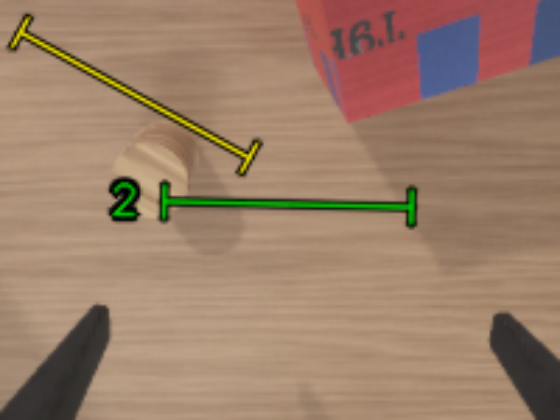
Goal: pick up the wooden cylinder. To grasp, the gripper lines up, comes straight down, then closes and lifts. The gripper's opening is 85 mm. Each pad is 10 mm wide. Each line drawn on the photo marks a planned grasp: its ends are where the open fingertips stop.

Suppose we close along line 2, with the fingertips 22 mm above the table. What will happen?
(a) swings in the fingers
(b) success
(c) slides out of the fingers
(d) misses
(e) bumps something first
e
